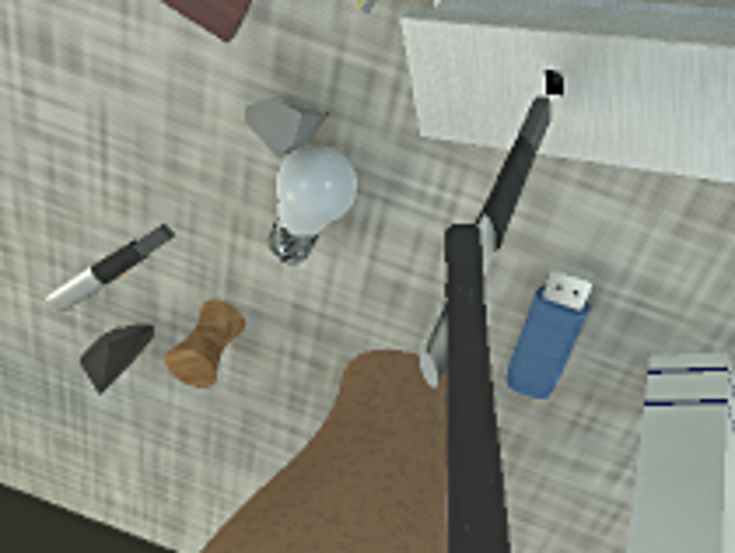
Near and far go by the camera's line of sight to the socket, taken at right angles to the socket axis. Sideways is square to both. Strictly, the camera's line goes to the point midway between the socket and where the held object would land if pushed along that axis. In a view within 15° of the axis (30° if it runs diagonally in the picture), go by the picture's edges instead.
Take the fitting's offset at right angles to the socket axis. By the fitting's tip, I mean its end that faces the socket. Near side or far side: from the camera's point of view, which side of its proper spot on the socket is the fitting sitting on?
Far side

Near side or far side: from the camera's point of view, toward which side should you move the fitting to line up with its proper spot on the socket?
Near side

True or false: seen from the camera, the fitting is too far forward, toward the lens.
False

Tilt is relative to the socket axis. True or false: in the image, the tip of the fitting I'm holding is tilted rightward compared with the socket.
False
